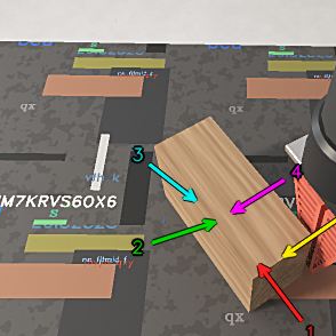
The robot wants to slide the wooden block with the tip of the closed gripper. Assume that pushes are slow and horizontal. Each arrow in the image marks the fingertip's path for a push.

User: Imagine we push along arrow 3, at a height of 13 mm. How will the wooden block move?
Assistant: It slides along with almost no turn.
